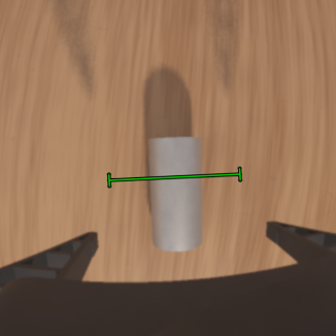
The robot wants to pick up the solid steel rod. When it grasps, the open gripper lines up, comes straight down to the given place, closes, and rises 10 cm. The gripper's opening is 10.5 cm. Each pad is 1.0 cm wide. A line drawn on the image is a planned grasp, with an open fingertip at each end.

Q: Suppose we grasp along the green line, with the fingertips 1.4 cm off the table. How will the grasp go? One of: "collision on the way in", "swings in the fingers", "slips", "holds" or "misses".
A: holds
